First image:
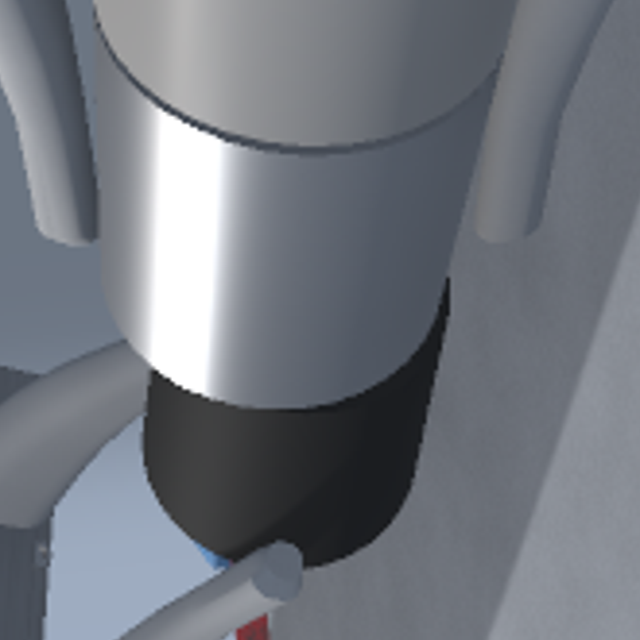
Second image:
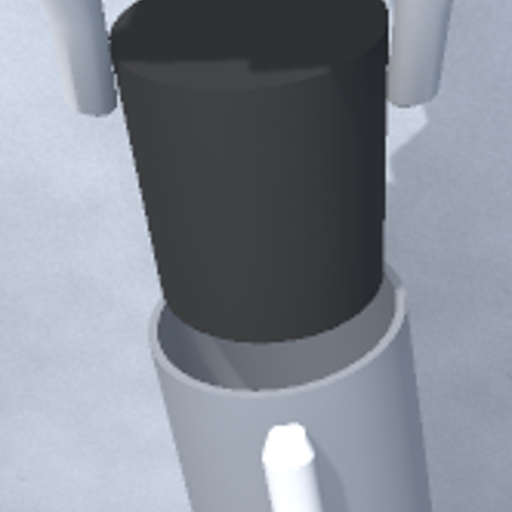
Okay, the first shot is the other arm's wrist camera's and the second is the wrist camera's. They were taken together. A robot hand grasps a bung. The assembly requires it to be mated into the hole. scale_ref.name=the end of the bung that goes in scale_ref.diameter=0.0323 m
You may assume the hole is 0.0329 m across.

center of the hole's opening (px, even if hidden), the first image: (271, 264)
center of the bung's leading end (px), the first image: (306, 285)
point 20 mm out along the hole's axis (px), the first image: (259, 369)
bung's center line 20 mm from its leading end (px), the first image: (291, 375)
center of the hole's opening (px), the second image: (275, 311)
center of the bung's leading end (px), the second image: (271, 273)
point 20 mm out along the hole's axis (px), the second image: (252, 188)
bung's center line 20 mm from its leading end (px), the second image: (259, 147)
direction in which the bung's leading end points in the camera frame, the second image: [0.10, 0.82, 0.56]
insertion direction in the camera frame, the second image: [0.17, 0.82, 0.55]
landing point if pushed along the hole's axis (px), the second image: (275, 294)
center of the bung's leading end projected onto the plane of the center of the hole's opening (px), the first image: (309, 265)
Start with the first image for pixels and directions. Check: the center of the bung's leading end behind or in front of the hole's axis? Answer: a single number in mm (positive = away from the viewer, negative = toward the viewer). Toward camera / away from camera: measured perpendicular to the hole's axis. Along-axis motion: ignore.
0.5
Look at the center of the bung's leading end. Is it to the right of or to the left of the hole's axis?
right
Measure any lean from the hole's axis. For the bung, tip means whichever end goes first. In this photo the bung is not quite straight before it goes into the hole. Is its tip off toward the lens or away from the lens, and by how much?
Toward the lens, 4.1°
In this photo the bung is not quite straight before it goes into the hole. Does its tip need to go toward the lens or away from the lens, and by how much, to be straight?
Away from the lens, 4.1°
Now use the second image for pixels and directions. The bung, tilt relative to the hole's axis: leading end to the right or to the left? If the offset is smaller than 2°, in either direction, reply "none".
left
